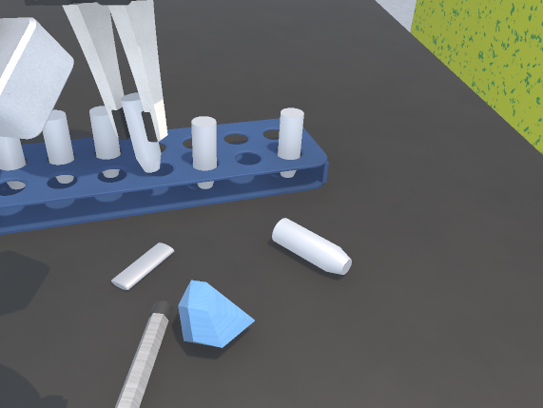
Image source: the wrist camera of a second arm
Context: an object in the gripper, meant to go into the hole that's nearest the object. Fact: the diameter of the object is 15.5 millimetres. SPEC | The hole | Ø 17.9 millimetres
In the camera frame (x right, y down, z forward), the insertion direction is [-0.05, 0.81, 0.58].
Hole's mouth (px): (159, 168)
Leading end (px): (151, 169)
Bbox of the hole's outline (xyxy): [145, 161, 173, 175]
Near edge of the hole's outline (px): (160, 175)
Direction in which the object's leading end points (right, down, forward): [0.11, 0.85, 0.52]
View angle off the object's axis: 66°
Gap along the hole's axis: 3.0 mm
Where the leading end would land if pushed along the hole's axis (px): (152, 173)
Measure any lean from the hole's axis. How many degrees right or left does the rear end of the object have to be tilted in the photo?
8° right.
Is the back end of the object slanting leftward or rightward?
It slants leftward.
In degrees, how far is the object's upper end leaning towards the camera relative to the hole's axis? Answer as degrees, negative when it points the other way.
-6
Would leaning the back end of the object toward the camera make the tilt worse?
No
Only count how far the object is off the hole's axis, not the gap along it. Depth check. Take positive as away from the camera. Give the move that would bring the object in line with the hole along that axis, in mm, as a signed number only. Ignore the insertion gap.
+5.8
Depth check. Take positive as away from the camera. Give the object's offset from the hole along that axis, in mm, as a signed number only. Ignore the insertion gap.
-5.8
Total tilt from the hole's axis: 10°
